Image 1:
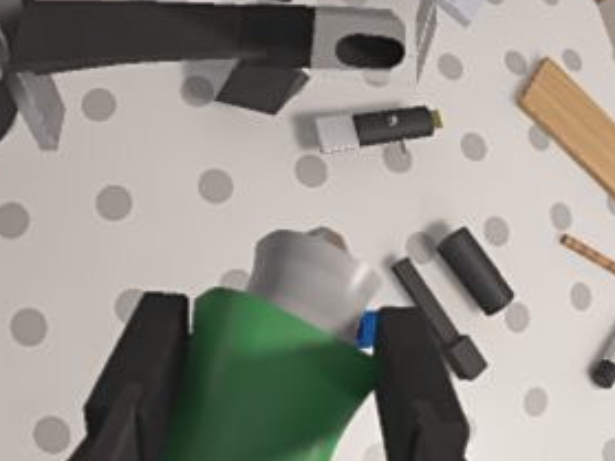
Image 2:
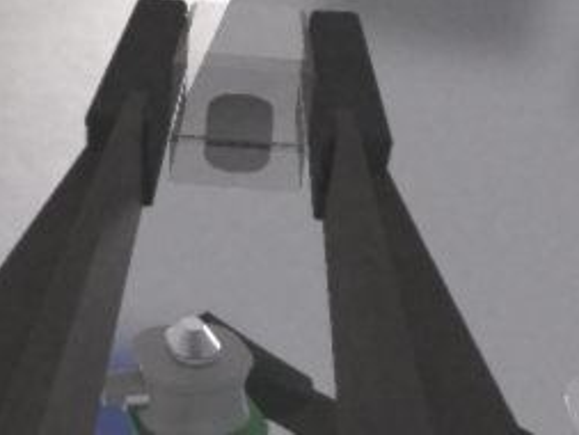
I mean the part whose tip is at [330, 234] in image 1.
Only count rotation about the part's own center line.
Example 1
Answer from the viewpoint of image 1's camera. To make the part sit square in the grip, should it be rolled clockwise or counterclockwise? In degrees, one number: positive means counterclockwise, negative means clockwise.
+23
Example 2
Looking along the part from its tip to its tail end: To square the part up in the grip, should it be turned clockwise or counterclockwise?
clockwise
